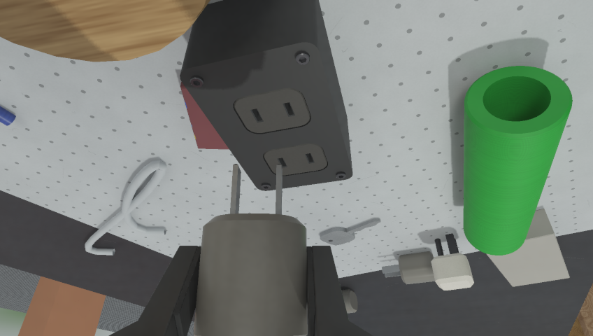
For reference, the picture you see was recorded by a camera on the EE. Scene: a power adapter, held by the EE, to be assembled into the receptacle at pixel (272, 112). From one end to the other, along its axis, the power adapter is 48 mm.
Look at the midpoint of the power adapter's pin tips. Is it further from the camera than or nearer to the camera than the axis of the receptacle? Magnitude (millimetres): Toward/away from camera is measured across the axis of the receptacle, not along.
nearer, 11.8 mm
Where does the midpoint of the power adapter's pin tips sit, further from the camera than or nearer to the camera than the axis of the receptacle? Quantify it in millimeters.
nearer, 11.8 mm
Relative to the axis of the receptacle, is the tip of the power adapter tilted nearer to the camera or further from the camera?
nearer
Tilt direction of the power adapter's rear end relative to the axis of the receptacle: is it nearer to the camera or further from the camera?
further
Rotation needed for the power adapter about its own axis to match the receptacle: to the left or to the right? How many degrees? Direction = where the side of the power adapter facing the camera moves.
left, 15.4 deg
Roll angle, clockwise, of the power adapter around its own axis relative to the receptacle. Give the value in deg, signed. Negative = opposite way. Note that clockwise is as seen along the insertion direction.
15.4
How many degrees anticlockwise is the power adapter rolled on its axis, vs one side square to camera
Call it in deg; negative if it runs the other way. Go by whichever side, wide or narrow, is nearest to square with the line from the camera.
6.2
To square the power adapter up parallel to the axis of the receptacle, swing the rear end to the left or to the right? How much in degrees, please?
left, 1.4 deg
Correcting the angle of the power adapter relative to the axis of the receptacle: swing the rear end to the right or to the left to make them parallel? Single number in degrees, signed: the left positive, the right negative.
1.4
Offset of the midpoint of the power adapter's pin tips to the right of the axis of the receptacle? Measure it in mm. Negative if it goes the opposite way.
-3.8
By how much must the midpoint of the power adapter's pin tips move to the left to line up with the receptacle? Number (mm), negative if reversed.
-3.8
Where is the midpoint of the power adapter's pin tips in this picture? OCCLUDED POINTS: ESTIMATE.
[258, 167]
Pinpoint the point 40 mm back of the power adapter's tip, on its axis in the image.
[252, 309]
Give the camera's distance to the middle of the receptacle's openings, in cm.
14.3 cm
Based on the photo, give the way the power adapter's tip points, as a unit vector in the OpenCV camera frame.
[0.00, -0.93, 0.36]
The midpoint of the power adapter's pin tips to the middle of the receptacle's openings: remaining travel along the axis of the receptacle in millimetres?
33.0 mm
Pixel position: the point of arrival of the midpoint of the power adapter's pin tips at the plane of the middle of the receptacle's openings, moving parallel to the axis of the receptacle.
[263, 89]
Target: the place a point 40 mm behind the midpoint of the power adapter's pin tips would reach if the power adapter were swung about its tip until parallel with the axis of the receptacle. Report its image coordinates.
[248, 304]
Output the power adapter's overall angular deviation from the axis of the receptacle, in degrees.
13.1 deg
